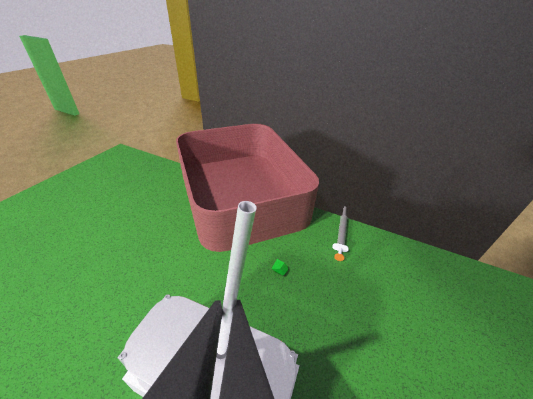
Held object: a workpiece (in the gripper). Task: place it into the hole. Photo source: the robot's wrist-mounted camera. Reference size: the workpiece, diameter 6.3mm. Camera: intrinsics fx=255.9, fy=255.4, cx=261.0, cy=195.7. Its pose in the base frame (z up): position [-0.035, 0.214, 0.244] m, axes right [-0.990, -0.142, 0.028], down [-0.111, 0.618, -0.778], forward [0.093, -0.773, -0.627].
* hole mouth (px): [221, 352]

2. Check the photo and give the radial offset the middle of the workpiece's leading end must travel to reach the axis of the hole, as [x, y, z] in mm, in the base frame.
[0.9, -1.0, 0.0]
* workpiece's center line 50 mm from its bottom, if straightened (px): [214, 309]
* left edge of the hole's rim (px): [215, 354]
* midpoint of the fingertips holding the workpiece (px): [228, 305]

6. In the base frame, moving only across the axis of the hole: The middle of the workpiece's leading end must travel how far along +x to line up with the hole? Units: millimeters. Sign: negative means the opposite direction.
0.9
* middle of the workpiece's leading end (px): [221, 349]
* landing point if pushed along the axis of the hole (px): [222, 354]
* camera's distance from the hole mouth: 19.7 cm
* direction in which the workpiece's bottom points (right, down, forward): [-0.17, 0.77, 0.61]
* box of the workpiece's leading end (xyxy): [216, 343, 226, 354]

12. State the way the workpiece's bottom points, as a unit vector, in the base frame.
[0.14, 0.03, -0.99]
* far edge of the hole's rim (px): [220, 345]
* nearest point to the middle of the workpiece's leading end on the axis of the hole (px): [220, 347]
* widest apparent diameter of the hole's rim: 14 px
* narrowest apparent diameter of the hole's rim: 12 px
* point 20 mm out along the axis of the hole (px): [218, 339]

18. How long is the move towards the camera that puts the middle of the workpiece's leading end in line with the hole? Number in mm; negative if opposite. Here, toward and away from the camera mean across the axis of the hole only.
-1.3

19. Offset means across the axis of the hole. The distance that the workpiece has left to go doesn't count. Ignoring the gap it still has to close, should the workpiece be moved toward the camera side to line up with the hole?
No

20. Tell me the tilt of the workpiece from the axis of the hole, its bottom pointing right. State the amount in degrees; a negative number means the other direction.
-8.0

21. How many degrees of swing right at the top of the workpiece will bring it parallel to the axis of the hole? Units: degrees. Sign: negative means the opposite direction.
-8.0

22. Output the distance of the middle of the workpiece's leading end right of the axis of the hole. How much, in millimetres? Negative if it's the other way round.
0.4
